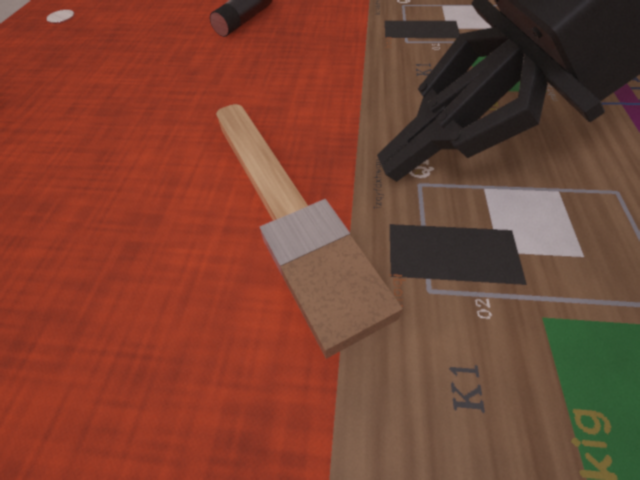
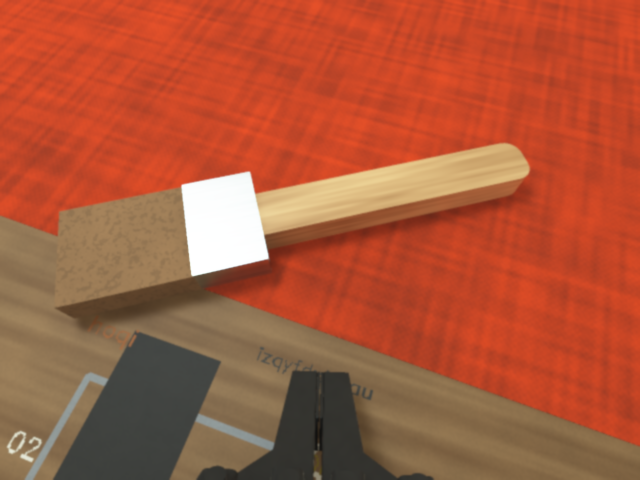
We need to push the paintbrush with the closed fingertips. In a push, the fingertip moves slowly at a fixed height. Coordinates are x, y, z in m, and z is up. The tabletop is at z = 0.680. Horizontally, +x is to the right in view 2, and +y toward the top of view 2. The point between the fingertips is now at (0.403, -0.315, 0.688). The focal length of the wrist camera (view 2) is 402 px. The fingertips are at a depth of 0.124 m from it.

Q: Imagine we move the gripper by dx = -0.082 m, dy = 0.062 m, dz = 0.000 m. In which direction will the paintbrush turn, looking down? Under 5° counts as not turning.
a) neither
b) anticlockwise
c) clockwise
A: c

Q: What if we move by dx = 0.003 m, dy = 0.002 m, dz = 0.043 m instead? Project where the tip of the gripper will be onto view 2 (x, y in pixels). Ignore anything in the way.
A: (336, 348)

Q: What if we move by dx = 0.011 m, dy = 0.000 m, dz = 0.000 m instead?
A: (356, 386)
